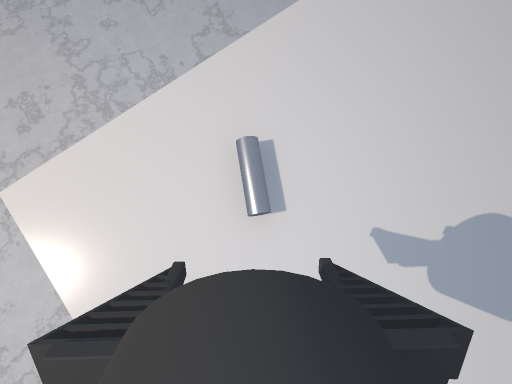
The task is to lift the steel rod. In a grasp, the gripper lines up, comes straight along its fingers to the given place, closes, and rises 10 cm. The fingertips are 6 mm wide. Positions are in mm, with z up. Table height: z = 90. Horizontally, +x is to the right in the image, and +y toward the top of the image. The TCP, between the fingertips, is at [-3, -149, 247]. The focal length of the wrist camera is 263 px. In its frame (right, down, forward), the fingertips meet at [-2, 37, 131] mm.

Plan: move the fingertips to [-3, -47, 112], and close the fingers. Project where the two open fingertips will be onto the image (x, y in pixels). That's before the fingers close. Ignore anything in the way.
[221, 156] and [283, 155]

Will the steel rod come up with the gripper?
No.

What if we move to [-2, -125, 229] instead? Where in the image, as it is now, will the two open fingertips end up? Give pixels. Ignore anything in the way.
[196, 223] and [309, 220]

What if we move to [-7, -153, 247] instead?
[177, 277] and [311, 274]

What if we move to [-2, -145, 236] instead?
[193, 258] and [314, 255]

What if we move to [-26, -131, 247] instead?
[140, 232] and [270, 229]
